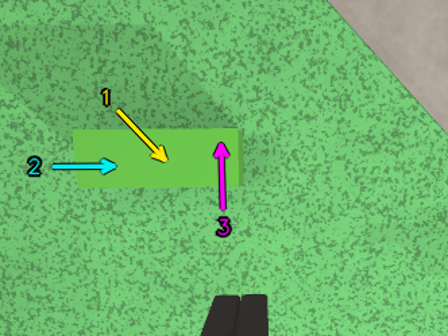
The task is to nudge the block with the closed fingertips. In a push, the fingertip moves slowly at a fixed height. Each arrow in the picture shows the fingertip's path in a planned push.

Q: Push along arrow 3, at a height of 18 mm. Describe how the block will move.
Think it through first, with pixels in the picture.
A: The push goes from (223, 208) to (221, 145).
In the picture, it goes mostly up.
The center of mass is at (167, 158).
The push's line passes right of the center of mass.
Pushing up, right of the center of mass, turns it counterclockwise.
Answer: It slides, and turns counterclockwise by about 30° (seen from above).
